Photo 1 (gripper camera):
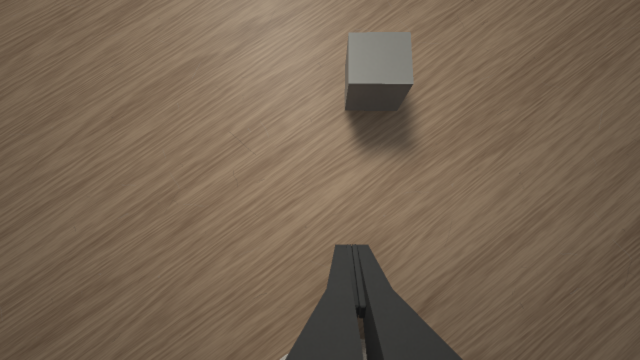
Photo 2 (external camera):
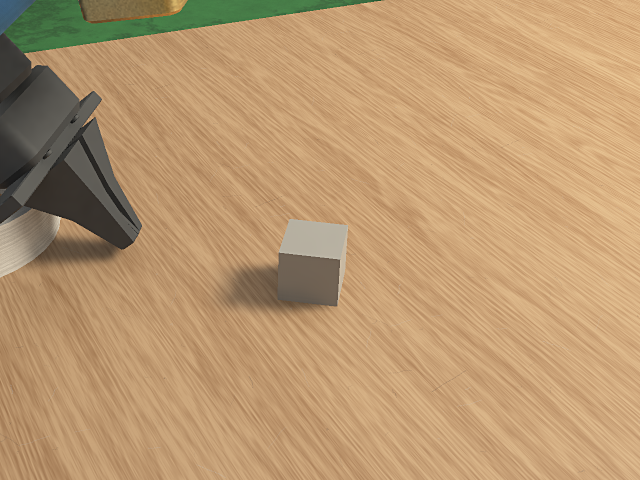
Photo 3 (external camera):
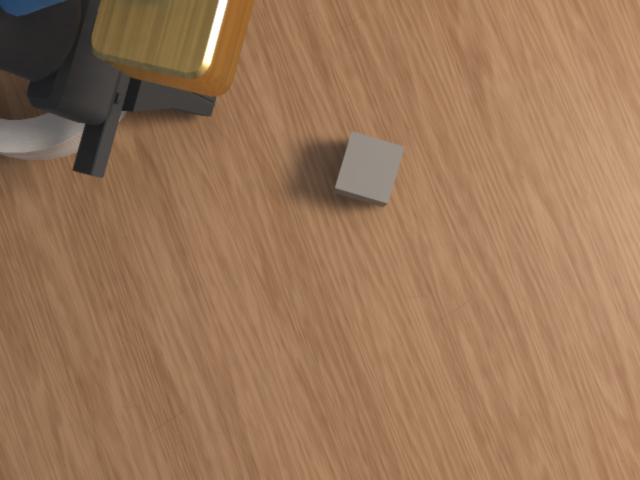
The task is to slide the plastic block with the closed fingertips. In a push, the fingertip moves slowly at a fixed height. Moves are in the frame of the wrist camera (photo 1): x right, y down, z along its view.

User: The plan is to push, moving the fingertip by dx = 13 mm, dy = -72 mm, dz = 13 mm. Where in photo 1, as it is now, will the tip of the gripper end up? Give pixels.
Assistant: (372, 98)

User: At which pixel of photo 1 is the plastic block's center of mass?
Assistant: (374, 74)

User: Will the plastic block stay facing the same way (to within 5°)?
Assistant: Yes

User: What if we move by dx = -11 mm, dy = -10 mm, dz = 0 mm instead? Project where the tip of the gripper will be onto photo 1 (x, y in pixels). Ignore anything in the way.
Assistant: (327, 225)

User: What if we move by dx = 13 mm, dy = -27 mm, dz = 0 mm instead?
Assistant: (381, 189)

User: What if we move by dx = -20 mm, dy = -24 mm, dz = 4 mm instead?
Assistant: (306, 195)
